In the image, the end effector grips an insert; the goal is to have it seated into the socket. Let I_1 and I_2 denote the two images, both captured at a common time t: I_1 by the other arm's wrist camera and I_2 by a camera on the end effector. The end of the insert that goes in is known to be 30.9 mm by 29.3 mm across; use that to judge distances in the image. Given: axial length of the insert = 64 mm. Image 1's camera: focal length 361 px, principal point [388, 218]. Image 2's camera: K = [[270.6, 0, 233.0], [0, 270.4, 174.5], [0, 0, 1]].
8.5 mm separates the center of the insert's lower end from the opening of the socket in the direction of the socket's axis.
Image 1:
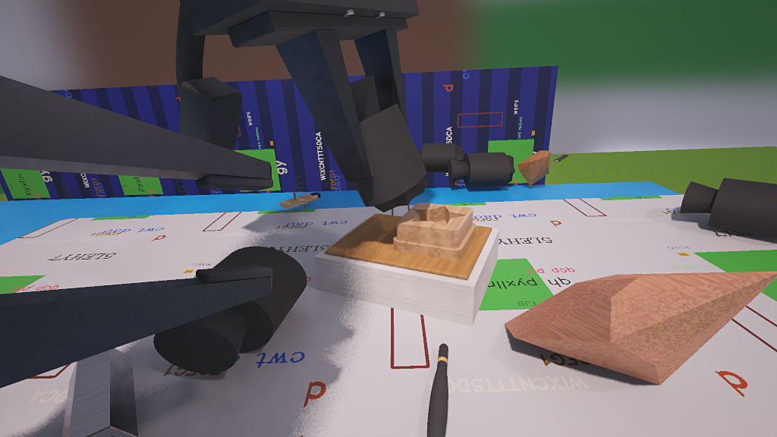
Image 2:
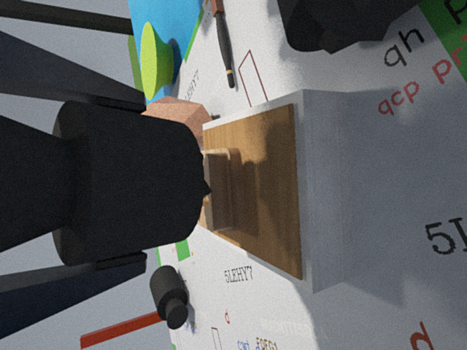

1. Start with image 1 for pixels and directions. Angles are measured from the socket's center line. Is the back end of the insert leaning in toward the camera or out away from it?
away

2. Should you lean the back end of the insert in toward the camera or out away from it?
toward

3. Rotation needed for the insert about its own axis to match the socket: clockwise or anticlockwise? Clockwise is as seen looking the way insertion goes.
Clockwise

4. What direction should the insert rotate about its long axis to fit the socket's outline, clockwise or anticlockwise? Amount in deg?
Clockwise, 2 degrees

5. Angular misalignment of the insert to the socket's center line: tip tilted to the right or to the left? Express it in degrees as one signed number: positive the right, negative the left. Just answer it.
22

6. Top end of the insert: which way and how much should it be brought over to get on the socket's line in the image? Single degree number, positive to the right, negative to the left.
22°
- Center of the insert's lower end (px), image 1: [402, 200]
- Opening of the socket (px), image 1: [436, 215]
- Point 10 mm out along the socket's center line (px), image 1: [436, 197]
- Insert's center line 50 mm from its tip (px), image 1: [362, 114]
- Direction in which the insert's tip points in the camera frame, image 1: [0.42, 0.87, 0.28]
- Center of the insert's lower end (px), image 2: [191, 181]
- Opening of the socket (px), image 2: [196, 190]
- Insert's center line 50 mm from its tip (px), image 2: [55, 183]
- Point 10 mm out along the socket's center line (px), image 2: [177, 193]
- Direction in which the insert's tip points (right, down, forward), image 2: [0.64, 0.01, 0.77]
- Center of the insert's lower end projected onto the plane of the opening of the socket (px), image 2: [209, 179]
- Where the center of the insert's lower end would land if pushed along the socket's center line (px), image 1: [402, 215]

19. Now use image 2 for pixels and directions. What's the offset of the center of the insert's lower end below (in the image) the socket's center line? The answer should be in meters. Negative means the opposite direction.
-0.004

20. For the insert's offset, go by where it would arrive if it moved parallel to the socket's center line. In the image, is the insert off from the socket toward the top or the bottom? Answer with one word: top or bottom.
top
